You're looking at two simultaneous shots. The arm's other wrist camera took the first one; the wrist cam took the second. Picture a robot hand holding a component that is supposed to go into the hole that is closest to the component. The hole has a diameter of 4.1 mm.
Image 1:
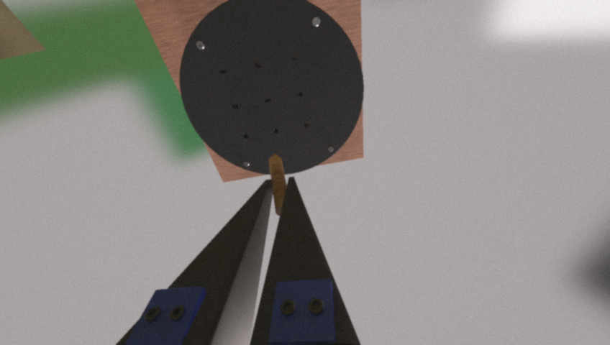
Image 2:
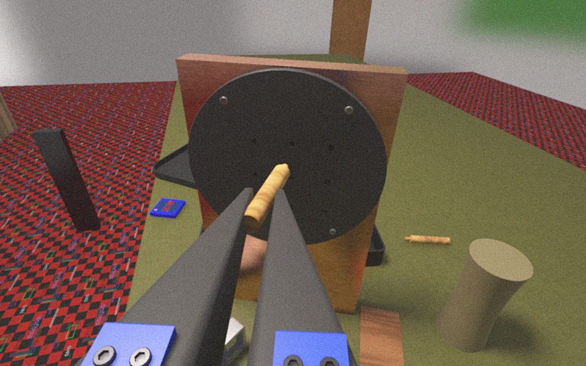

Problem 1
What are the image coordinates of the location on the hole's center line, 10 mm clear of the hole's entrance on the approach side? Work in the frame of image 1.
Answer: x=275, y=136

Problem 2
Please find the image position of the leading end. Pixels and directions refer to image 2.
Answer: x=285, y=166

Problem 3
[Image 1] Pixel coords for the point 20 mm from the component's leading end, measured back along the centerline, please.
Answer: x=277, y=171

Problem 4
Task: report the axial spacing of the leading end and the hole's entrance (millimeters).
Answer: 35.3

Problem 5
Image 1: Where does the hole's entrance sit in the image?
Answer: x=275, y=130

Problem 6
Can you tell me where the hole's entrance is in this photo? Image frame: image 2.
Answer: x=292, y=144

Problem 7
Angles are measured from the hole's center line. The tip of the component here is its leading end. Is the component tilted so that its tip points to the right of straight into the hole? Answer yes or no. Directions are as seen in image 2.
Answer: yes

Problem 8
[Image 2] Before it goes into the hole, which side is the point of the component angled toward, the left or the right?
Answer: It's angled toward the right.

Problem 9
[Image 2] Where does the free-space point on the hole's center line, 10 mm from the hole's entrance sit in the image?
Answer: x=289, y=151

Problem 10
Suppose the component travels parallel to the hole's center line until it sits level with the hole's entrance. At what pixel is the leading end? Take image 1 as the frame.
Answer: x=275, y=133

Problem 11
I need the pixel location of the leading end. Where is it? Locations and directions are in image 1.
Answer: x=274, y=155

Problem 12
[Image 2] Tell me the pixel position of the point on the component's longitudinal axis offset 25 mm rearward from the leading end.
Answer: x=271, y=188

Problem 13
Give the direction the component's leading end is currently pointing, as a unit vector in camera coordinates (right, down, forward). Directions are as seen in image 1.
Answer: [-0.19, -0.61, 0.77]

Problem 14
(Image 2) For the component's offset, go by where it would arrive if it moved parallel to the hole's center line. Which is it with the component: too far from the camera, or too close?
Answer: Too close to the camera, 2.8 mm.

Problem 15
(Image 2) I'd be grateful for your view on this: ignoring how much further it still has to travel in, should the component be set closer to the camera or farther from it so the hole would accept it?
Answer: farther

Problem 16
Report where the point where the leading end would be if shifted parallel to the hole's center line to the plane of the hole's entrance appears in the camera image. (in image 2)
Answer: x=293, y=141

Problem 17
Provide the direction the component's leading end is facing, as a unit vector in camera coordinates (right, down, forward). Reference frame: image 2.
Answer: [0.24, -0.47, 0.85]

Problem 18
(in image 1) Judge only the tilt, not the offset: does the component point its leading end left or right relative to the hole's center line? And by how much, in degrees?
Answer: 7° left

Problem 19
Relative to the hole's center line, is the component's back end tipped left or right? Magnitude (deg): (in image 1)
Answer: 7° right

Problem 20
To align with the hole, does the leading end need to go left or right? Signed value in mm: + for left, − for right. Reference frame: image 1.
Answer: -0.1
